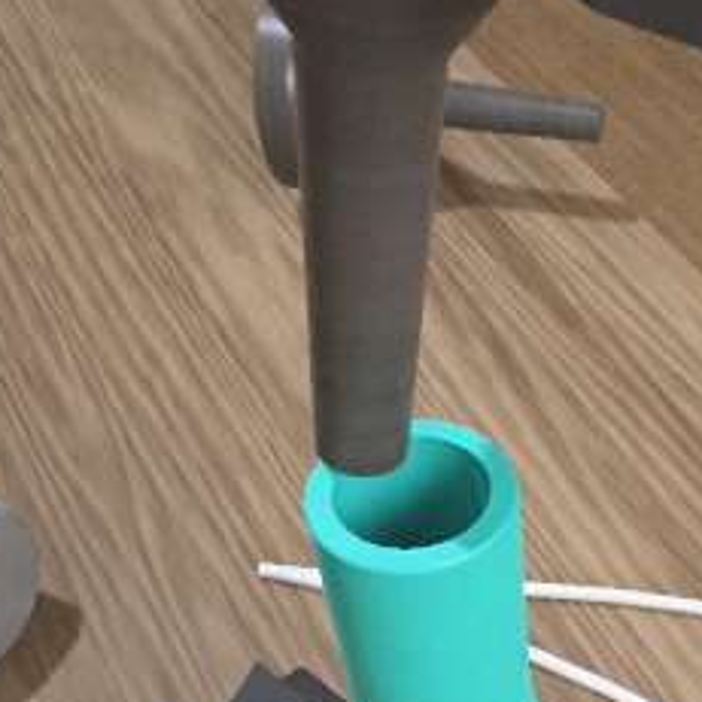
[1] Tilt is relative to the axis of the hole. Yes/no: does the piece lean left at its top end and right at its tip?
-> no
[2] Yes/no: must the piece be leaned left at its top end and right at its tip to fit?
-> yes
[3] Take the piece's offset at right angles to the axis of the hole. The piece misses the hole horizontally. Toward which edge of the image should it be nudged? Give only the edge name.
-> right
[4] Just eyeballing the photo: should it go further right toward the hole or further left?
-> It should go further right.
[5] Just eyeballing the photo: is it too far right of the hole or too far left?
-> It's too far left.
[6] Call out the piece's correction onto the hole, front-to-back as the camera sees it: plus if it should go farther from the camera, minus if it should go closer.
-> -7.8 mm
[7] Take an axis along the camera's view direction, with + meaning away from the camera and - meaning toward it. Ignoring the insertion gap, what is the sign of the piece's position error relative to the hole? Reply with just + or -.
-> +
